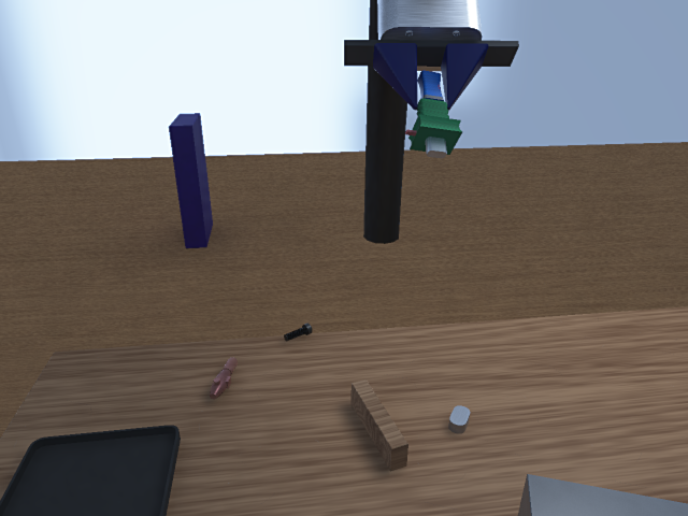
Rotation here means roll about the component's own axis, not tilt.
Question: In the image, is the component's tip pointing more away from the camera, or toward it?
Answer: toward
